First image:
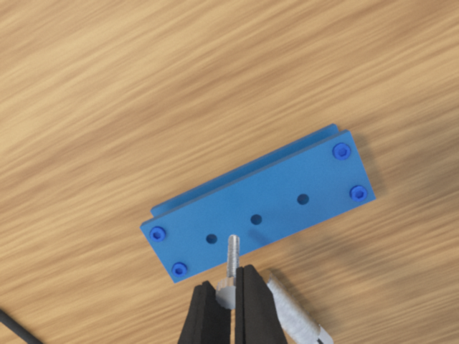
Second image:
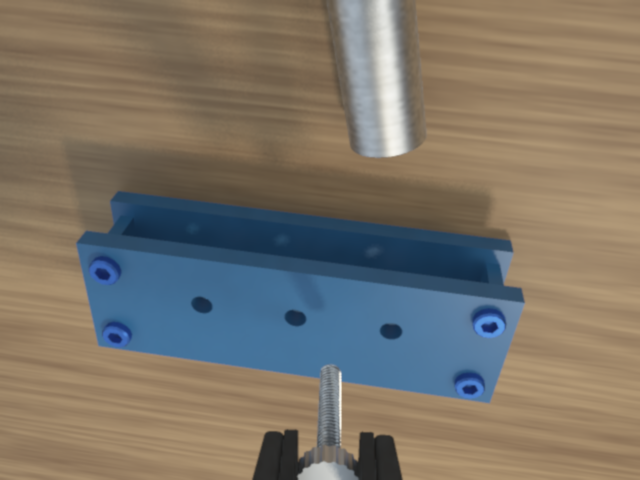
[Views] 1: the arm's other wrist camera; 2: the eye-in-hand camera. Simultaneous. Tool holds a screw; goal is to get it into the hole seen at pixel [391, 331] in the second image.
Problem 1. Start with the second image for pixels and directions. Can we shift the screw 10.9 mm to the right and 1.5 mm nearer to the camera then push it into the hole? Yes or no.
No. Tilt the screw's tail end 5 degrees to the left and 9 degrees further from the camera, pivoting on its tip. Then make that move, and slide it straight in.
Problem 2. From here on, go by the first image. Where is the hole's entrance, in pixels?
(211, 239)
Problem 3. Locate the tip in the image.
(233, 238)
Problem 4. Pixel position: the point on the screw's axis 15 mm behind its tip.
(233, 269)
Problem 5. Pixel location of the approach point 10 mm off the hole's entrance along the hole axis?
(209, 252)
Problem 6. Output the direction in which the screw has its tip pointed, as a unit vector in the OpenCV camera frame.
[0.03, -0.45, 0.89]
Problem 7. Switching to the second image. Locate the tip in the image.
(330, 371)
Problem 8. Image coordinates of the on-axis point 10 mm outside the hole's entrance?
(389, 368)
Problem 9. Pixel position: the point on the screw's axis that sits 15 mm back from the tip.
(329, 429)
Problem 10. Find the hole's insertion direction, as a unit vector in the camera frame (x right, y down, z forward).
[0.13, -0.57, 0.81]
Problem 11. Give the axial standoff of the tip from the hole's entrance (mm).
11.3
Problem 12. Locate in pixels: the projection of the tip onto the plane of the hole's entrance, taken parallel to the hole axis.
(337, 330)
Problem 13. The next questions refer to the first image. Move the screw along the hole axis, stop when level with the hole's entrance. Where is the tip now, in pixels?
(234, 224)
